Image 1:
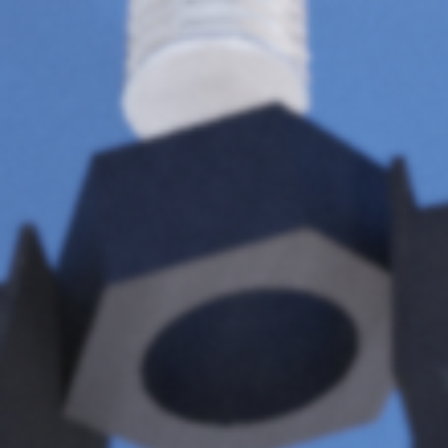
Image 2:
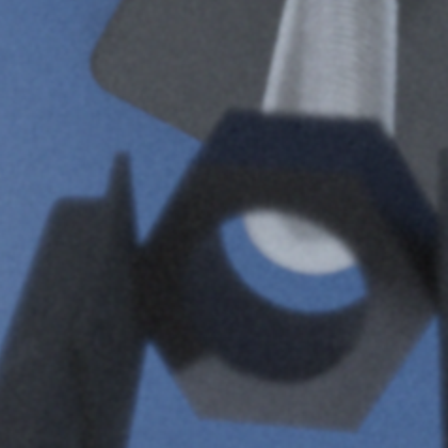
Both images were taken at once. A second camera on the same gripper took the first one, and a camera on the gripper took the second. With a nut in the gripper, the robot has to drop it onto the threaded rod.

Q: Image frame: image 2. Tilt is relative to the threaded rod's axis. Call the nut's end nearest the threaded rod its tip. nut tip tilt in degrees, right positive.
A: 8
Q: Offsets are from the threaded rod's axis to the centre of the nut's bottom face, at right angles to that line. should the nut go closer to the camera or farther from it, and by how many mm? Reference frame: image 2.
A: farther from the camera, 1.7 mm
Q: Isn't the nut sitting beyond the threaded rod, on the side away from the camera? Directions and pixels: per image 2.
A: No
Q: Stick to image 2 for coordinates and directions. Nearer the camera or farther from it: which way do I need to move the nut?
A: Farther from it.
